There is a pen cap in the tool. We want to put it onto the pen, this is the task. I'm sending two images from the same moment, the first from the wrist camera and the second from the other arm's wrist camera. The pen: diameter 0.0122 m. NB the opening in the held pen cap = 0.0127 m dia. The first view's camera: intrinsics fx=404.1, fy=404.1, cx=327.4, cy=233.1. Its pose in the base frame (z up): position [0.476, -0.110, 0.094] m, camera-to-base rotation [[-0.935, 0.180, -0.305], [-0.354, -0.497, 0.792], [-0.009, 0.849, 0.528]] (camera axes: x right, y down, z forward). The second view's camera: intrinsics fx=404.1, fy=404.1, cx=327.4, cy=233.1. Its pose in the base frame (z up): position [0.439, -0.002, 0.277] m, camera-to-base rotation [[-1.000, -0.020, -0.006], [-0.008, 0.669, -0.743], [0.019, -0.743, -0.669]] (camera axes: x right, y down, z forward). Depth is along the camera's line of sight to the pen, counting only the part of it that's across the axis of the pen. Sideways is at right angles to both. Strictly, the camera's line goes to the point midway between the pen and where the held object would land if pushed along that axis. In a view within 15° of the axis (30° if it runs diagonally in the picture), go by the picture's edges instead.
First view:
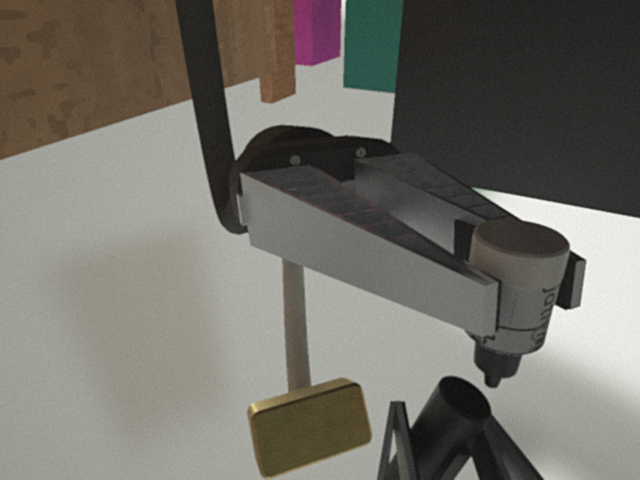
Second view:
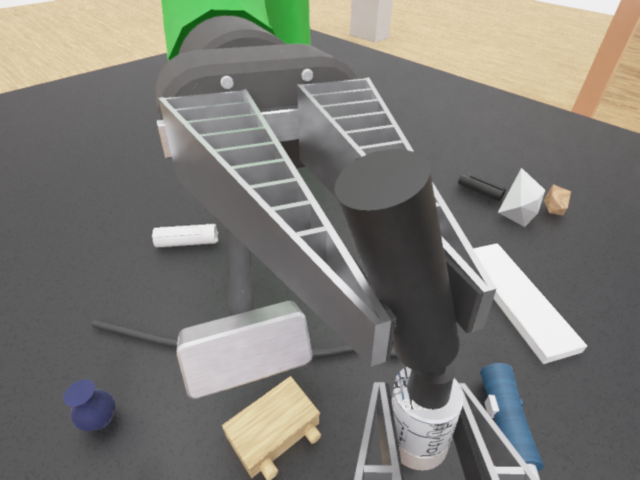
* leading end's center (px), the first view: (465, 396)
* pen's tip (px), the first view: (491, 383)
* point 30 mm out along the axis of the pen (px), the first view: (476, 458)
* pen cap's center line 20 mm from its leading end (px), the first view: (434, 442)
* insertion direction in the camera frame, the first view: [-0.02, -0.91, -0.42]
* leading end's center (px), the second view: (426, 343)
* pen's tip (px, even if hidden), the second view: (438, 348)
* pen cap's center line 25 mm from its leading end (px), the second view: (408, 278)
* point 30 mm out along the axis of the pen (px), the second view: (461, 258)
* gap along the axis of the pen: 6.3 mm
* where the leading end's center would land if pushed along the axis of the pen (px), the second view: (422, 359)
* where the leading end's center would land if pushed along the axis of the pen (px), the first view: (468, 379)

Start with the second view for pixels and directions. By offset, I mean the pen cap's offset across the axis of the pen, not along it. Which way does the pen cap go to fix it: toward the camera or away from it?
Away from the camera, 5.0 mm.

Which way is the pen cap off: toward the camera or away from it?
Toward the camera, 5.0 mm.

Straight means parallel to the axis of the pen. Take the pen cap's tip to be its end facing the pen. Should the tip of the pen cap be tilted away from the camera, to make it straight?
No

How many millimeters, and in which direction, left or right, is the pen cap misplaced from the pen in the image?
3.2 mm, left

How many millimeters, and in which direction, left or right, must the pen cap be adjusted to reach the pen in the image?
3.2 mm, right

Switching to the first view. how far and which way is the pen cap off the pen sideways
5.8 mm left
